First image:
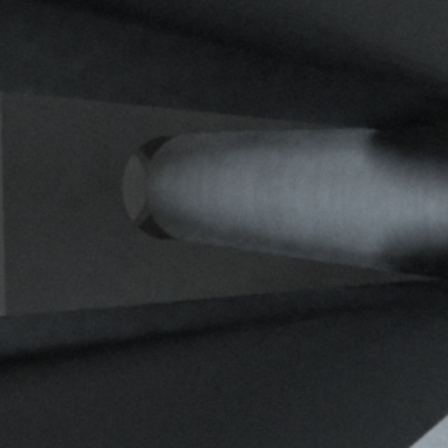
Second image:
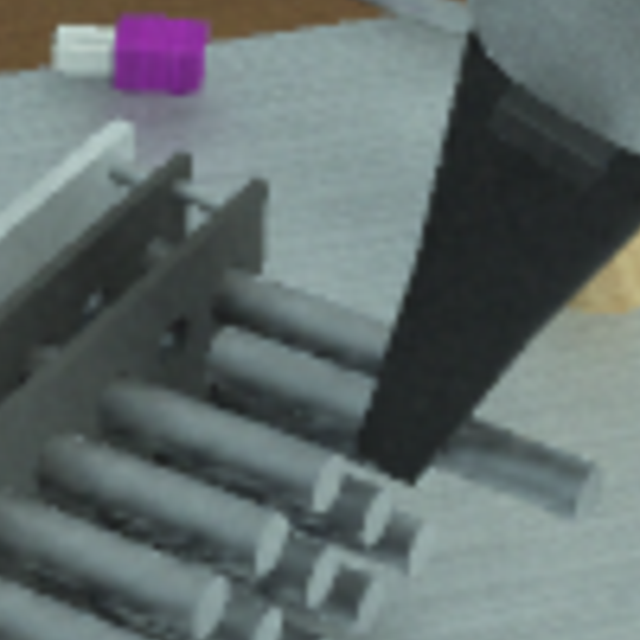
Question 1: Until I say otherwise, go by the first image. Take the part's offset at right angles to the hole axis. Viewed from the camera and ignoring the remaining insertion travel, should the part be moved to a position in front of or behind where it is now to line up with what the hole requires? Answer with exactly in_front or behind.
behind

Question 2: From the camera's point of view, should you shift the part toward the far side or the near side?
The far side

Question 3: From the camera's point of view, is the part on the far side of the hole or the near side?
The near side
